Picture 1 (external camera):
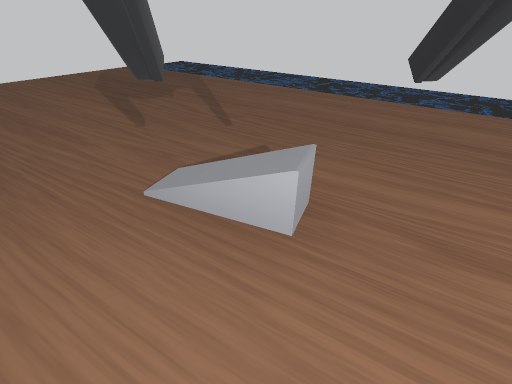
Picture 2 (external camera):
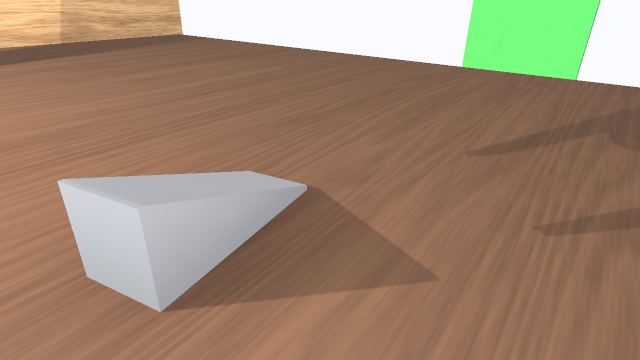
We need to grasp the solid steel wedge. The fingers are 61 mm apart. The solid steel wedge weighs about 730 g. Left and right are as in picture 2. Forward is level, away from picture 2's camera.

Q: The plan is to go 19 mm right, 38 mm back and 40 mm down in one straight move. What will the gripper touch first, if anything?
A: Nothing
